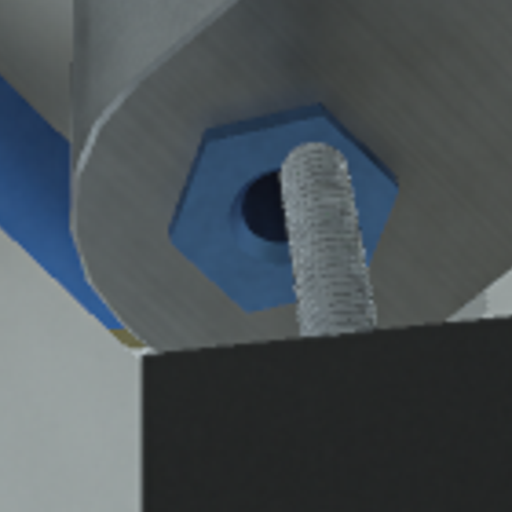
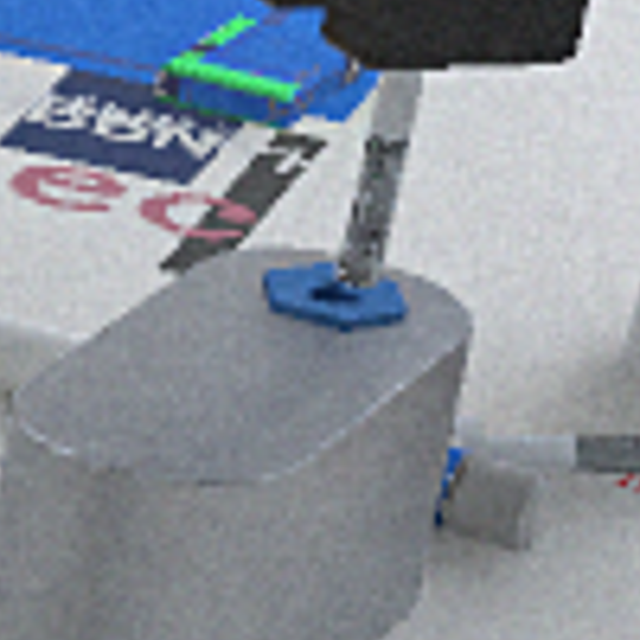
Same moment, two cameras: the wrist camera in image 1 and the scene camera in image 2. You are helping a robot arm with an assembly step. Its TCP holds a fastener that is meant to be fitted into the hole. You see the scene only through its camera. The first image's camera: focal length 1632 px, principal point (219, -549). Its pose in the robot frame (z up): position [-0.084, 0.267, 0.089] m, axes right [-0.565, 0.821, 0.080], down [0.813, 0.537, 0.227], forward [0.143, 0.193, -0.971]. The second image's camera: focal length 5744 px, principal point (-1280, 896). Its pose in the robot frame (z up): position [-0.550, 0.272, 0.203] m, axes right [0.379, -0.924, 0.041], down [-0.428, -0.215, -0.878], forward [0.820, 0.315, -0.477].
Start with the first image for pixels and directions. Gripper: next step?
Move the fastener 2.2 mm left and 5.3 mm away from the camera. Then push it straight in.
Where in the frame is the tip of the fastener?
(314, 171)
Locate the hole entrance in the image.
(284, 216)
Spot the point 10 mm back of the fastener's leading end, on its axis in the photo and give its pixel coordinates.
(334, 300)
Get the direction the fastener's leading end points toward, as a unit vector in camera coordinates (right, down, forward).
[-0.05, -0.23, 0.97]
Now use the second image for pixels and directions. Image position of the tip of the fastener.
(357, 280)
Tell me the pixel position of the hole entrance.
(335, 290)
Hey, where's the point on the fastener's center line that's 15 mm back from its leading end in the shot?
(391, 124)
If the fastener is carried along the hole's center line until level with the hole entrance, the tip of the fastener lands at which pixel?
(350, 314)
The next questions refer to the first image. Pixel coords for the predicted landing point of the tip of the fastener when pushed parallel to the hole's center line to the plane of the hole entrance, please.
(306, 133)
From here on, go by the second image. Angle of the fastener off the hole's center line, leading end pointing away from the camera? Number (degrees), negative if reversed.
-1
